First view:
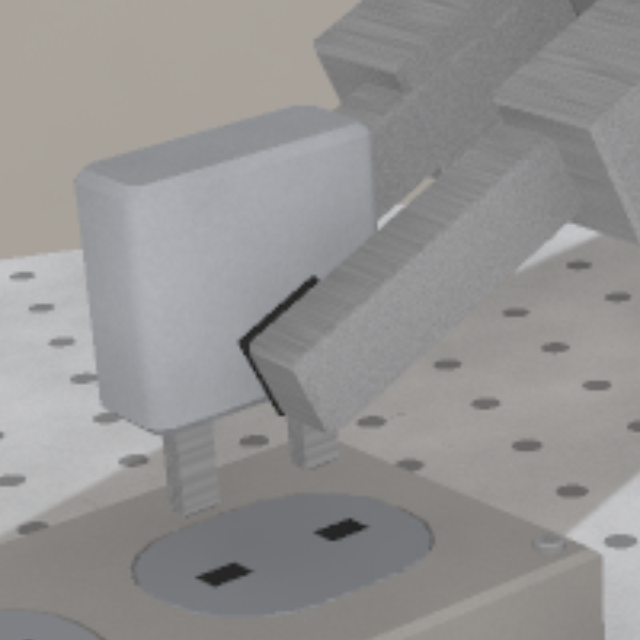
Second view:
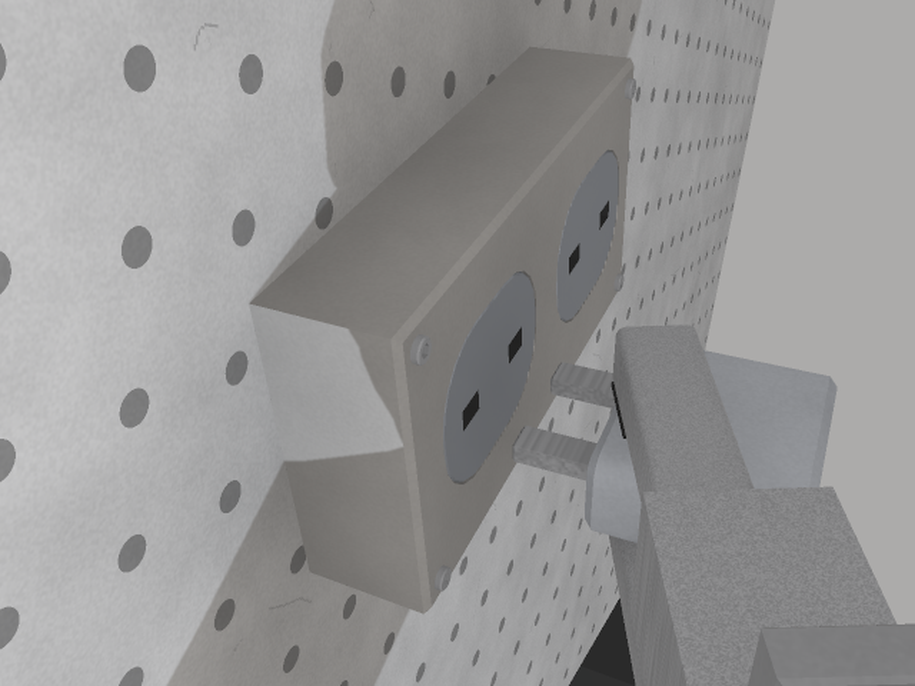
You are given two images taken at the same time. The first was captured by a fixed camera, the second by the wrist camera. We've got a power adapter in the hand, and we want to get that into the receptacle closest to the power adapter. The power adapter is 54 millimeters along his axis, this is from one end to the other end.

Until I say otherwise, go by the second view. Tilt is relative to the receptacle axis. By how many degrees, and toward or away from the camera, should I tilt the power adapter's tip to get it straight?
2 degrees, away from the camera.
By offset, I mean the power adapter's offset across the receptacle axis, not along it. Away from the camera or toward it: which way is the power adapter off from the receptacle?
away
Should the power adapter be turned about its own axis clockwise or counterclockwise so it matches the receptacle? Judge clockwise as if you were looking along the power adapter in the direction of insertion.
Counterclockwise
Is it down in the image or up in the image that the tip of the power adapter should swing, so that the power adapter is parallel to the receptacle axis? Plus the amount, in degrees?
Up, 1°
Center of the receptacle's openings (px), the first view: (283, 551)
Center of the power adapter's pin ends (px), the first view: (256, 485)
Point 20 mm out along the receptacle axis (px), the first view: (275, 427)
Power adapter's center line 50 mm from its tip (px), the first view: (225, 168)
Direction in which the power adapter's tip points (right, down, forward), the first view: [0.07, 0.94, 0.33]
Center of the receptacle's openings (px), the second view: (494, 376)
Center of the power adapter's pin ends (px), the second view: (536, 408)
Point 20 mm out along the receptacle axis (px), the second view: (589, 400)
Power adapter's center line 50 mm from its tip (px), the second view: (797, 471)
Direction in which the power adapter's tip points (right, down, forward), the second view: [-0.92, -0.20, 0.35]
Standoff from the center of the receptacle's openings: 9 mm
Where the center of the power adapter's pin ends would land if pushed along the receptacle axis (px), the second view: (495, 397)
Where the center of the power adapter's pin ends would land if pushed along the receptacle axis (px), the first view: (260, 541)
